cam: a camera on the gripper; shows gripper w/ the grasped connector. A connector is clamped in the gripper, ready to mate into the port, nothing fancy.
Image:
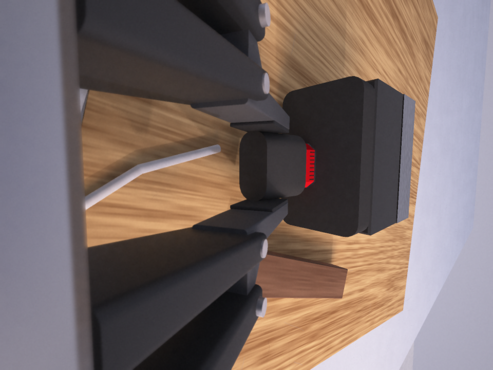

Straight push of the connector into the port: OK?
Yes. It's lined up and straight, so slide it straight in.
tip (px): (305, 165)
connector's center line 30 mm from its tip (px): (262, 166)
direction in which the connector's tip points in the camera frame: [0.73, -0.06, 0.68]
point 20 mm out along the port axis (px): (279, 166)

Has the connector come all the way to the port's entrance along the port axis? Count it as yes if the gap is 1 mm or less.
yes
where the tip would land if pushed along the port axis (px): (305, 165)
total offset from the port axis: 0.2 mm
